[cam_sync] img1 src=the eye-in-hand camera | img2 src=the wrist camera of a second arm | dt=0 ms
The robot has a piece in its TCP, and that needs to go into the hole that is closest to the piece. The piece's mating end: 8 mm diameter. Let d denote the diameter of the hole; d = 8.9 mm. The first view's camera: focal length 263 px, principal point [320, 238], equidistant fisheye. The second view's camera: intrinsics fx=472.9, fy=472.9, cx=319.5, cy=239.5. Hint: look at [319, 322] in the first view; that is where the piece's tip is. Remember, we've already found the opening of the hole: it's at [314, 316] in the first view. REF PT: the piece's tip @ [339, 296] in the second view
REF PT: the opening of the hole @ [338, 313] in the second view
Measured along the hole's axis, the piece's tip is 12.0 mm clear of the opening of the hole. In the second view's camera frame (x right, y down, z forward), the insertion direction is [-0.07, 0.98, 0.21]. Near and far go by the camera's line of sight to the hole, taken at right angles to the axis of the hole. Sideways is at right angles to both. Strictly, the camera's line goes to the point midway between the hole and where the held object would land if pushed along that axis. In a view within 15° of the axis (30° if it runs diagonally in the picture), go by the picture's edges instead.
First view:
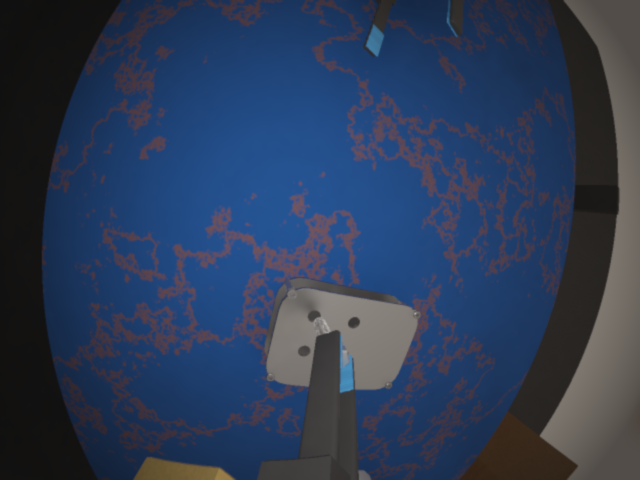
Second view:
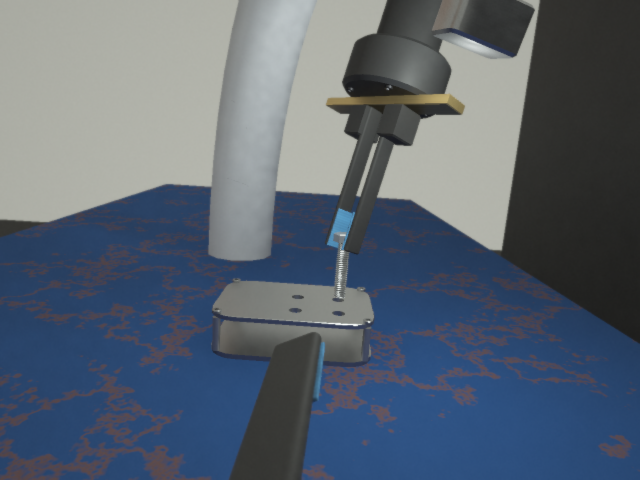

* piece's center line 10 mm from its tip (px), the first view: [322, 330]
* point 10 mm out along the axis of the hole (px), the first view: [317, 322]
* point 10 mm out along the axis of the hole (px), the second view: [339, 299]
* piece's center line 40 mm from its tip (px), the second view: [344, 237]
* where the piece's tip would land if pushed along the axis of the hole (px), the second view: [337, 313]
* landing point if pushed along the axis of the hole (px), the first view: [315, 315]
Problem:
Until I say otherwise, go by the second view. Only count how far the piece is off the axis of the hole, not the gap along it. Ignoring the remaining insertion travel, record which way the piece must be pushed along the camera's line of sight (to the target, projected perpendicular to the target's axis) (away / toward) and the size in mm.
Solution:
Away, 1.1 mm
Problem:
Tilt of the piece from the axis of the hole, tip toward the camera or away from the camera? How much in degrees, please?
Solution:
toward, 2 degrees
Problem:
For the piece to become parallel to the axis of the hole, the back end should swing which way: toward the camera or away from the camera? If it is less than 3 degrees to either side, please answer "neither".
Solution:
neither
